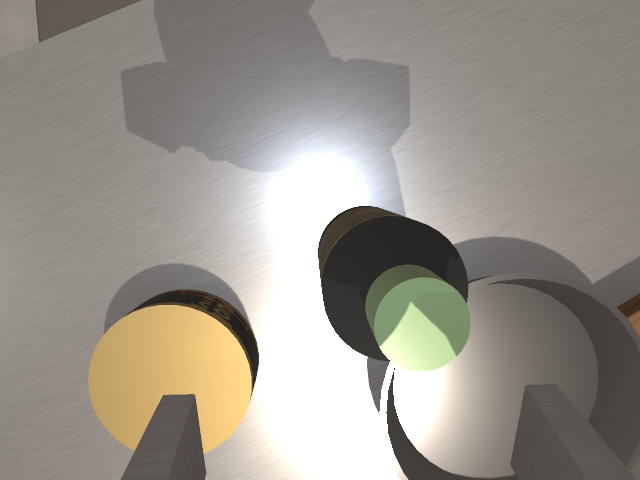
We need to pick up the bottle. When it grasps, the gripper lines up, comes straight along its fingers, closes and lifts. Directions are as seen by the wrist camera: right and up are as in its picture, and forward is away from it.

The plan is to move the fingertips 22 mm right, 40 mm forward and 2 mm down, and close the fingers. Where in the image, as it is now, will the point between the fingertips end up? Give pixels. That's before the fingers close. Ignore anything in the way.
(420, 383)

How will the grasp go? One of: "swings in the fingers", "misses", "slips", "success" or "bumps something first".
slips
